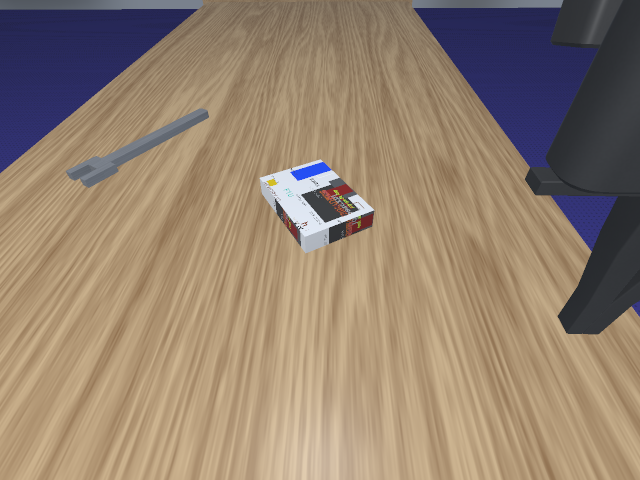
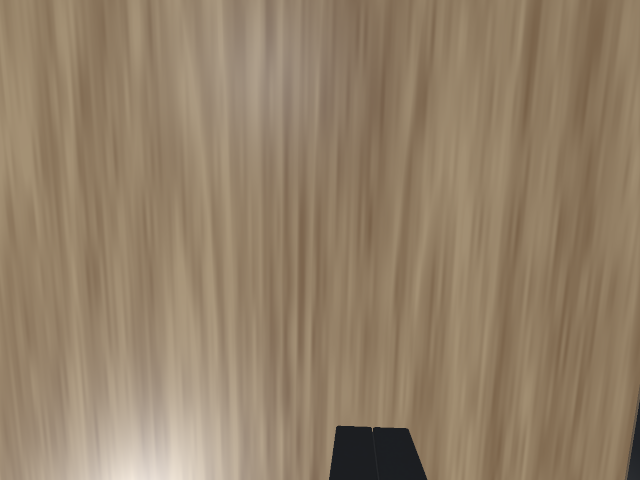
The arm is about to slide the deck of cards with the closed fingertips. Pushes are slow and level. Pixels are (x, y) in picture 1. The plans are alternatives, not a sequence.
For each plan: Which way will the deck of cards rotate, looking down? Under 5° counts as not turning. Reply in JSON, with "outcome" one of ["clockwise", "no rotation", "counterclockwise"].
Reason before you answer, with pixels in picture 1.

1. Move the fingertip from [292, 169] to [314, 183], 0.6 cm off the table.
Center of mass: [313, 201]
Looking along the push, its line passes 2.2 cm left of the center of mass.
Pushing on the left turns it clockwise.
Answer: {"outcome": "clockwise"}

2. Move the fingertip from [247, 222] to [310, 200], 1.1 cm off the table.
Center of mass: [313, 201]
Looking along the push, its line passes 0.1 cm left of the center of mass.
That leaves almost no lever to turn it.
Answer: {"outcome": "no rotation"}
